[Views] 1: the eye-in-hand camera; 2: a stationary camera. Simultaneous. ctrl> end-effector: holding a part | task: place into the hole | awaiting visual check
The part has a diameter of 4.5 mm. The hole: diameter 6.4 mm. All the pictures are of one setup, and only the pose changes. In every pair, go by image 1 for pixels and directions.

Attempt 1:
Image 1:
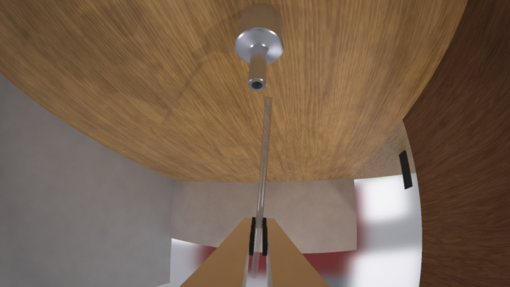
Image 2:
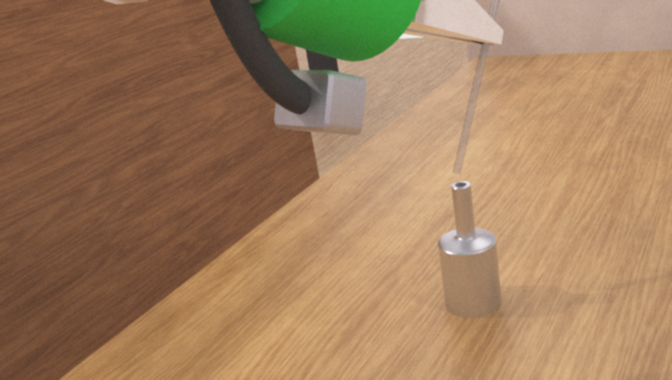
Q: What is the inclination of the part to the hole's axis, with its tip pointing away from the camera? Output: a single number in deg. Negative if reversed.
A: -29

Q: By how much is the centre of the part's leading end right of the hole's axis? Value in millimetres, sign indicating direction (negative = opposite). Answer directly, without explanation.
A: +7

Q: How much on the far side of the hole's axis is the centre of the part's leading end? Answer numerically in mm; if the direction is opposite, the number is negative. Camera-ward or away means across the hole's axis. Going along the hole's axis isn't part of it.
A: +7
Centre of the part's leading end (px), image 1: [268, 97]
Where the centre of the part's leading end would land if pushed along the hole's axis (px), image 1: [268, 93]
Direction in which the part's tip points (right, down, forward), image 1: [0.07, -0.99, -0.10]

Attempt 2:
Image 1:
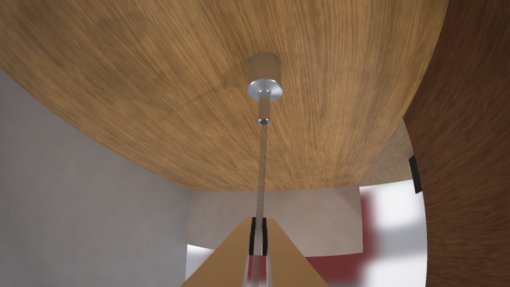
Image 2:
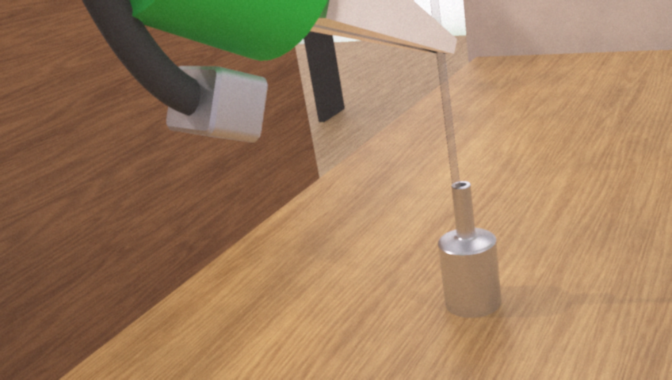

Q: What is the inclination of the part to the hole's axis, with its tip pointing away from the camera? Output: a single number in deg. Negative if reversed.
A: +2

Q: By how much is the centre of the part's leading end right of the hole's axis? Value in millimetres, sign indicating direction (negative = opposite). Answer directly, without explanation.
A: 0

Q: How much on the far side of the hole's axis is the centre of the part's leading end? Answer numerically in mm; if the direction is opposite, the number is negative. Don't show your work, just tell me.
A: -4
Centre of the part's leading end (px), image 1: [264, 120]
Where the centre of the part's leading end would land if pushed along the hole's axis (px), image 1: [264, 120]
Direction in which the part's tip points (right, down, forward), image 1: [0.06, -0.88, 0.48]
